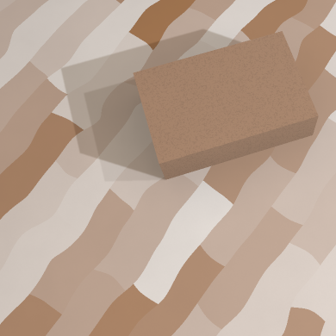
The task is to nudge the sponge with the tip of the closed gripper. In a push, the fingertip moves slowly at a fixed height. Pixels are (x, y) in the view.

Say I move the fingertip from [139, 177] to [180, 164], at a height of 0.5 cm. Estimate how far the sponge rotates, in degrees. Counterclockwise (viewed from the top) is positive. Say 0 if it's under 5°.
11

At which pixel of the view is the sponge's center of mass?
[224, 104]

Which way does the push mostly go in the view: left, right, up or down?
right
